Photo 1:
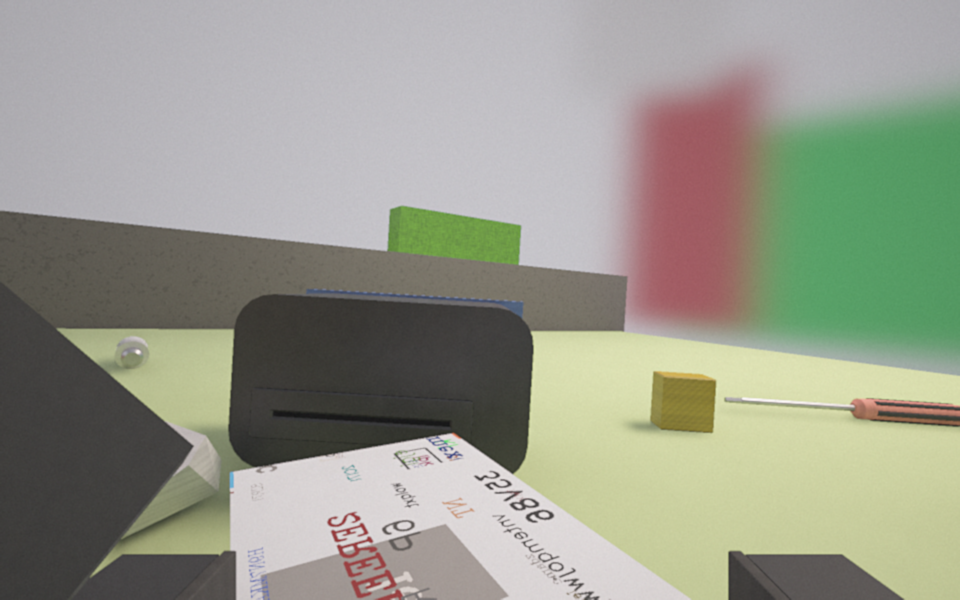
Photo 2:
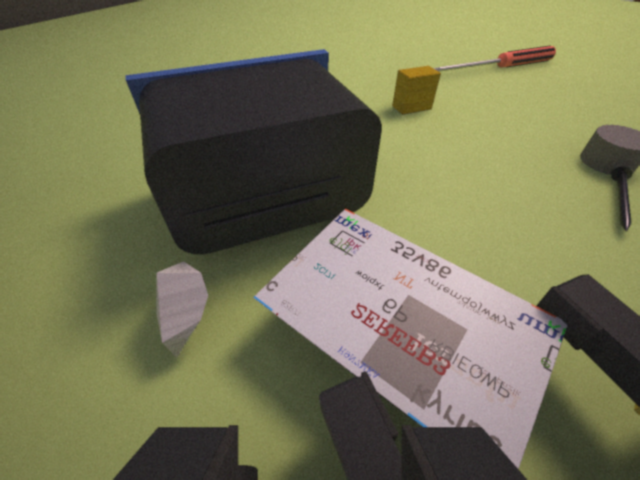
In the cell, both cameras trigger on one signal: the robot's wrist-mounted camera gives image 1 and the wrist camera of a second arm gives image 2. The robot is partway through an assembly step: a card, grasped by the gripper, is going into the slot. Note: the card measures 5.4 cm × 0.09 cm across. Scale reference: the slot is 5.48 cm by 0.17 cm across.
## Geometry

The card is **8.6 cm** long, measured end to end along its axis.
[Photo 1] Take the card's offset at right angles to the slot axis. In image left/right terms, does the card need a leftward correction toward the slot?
Yes
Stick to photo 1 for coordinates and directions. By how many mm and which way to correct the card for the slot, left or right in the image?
6 mm left
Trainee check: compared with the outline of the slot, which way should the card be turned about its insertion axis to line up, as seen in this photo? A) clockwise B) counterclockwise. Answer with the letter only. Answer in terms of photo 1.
A
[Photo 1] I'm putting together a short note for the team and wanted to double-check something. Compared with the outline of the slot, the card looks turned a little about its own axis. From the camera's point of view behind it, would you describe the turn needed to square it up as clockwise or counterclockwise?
Clockwise
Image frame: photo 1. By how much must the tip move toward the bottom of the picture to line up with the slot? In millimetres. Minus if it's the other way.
-1
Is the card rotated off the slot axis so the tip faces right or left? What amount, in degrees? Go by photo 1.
left, 29.0 degrees
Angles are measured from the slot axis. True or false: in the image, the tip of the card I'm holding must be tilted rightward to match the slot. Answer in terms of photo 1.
True
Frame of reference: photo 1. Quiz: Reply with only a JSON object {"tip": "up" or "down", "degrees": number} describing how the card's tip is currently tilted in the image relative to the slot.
{"tip": "up", "degrees": 1.7}
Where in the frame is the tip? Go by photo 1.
(354, 452)
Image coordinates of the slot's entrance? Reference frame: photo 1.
(360, 419)
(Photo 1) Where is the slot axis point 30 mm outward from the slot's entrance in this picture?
(327, 454)
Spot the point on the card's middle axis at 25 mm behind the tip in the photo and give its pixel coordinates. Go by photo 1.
(384, 494)
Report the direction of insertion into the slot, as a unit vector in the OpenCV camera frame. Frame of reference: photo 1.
[0.00, 0.00, 1.00]
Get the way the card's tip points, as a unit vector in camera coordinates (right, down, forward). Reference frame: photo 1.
[-0.48, -0.03, 0.87]
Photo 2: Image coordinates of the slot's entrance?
(269, 209)
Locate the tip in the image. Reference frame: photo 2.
(304, 249)
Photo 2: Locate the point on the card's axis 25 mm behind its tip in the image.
(358, 282)
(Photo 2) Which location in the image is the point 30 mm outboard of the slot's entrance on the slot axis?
(292, 258)
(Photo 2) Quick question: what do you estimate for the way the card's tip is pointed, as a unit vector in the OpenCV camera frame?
[-0.78, -0.46, 0.43]
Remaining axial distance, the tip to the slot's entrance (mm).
27 mm
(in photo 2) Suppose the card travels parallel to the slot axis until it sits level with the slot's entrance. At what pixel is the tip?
(282, 206)
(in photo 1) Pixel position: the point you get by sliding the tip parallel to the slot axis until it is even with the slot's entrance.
(379, 421)
